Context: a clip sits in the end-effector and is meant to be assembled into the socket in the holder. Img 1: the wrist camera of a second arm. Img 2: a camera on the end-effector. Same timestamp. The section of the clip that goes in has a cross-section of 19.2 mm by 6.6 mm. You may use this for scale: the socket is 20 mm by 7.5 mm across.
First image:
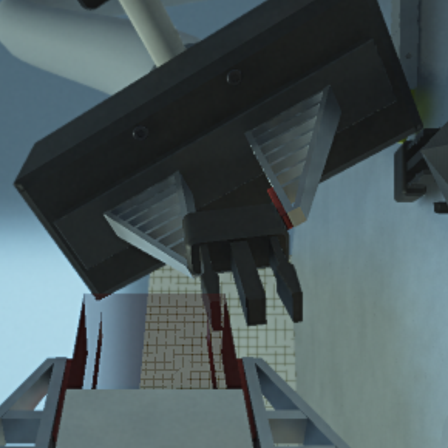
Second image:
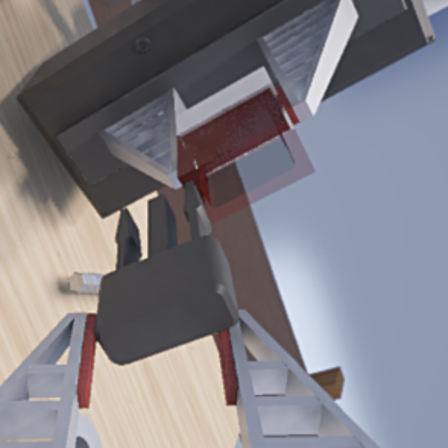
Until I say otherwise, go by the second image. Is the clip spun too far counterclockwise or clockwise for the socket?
Clockwise
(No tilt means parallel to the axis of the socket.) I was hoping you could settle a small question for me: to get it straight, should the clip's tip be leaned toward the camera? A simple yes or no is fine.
No
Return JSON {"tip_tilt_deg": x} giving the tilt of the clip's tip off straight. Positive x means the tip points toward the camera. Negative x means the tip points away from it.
{"tip_tilt_deg": 2}
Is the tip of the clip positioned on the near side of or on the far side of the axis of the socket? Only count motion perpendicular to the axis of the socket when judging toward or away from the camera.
far side
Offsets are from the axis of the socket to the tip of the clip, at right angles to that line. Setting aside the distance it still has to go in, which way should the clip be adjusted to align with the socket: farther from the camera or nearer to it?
Nearer
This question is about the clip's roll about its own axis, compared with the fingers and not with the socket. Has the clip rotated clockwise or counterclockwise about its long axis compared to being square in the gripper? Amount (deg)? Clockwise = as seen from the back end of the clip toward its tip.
counterclockwise, 24°
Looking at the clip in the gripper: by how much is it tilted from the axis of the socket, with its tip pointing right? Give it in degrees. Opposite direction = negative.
-2
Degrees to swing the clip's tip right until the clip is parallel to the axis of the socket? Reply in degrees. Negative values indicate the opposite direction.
+2
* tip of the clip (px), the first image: (256, 312)
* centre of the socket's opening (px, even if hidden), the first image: (154, 324)
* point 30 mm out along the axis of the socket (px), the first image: (154, 251)
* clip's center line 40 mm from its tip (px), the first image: (230, 229)
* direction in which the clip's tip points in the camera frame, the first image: [0.02, 0.50, -0.87]
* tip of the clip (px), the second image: (161, 207)
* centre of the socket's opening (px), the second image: (246, 174)
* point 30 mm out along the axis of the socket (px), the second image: (262, 243)
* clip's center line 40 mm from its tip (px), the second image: (166, 319)
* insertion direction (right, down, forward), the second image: [0.02, -0.51, 0.86]
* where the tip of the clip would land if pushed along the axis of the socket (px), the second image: (161, 207)
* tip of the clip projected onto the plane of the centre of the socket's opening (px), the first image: (257, 313)
